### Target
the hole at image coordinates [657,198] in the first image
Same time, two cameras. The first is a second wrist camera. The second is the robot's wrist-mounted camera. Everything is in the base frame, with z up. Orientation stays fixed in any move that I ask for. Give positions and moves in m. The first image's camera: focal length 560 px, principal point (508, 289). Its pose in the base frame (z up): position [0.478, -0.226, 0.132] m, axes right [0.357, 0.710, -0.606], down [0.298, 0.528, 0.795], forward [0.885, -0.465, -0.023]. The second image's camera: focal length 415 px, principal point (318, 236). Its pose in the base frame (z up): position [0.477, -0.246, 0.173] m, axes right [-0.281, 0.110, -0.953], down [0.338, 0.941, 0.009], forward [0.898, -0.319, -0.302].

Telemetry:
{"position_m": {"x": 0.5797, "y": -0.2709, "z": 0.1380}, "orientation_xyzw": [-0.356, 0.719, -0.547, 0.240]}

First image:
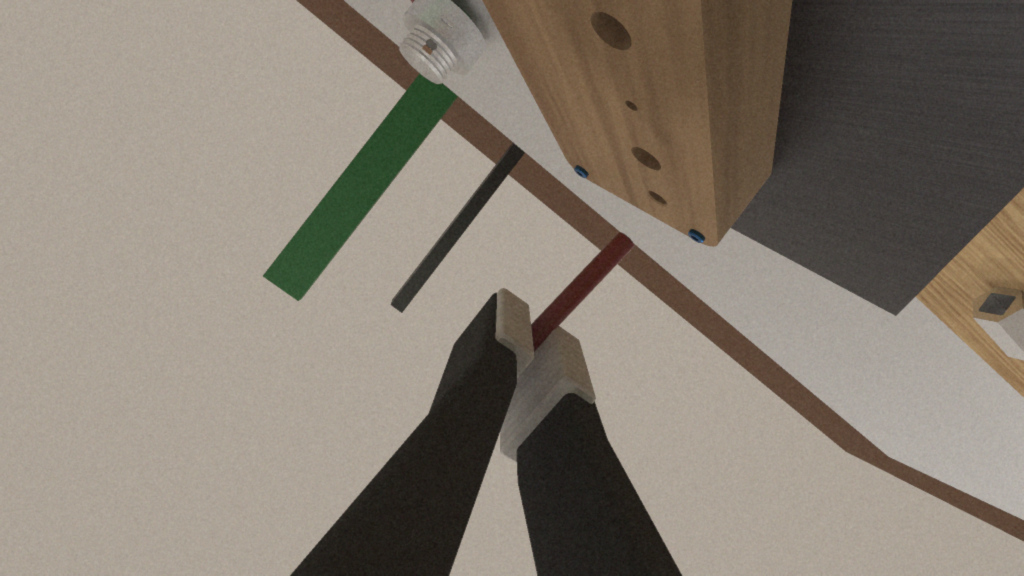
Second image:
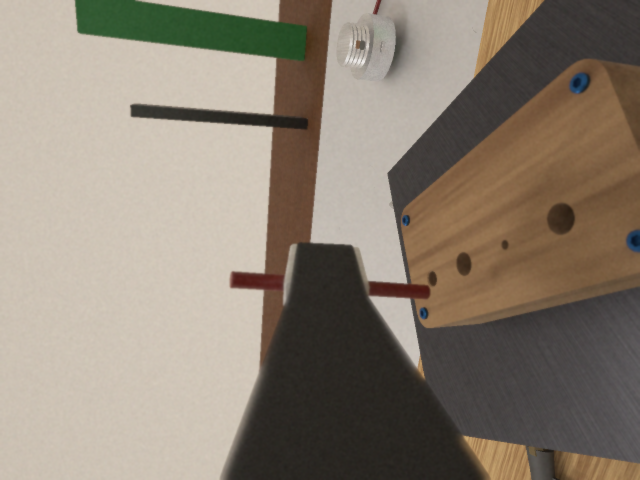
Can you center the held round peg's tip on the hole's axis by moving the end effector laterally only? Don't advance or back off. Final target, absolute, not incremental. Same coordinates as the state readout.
{"x": 0.6025, "y": -0.2798, "z": 0.1380}
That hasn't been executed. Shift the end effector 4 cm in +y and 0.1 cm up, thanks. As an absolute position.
{"x": 0.5797, "y": -0.2309, "z": 0.1390}
